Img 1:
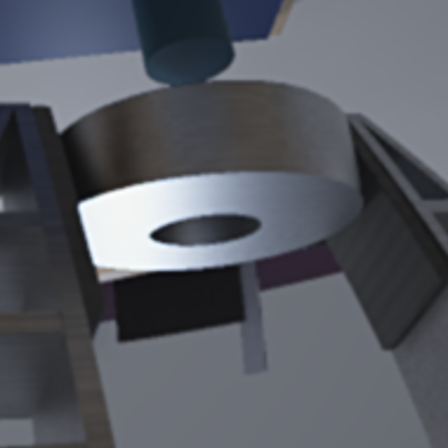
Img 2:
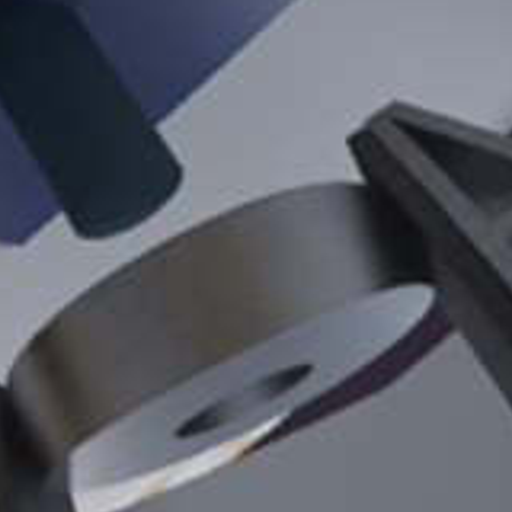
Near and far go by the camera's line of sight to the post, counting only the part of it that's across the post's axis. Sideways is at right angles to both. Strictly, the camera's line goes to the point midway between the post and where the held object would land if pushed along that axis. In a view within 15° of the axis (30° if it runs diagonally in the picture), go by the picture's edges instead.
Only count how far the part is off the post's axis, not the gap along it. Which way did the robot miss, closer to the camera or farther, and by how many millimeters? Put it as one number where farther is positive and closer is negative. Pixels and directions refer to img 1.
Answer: +3.3 mm
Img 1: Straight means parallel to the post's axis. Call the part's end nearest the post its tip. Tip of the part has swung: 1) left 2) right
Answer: 2
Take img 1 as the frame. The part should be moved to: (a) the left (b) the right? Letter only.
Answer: b
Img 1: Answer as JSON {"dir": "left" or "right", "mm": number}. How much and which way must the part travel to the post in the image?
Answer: {"dir": "right", "mm": 1.3}
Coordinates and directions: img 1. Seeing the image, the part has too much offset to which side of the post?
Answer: The left
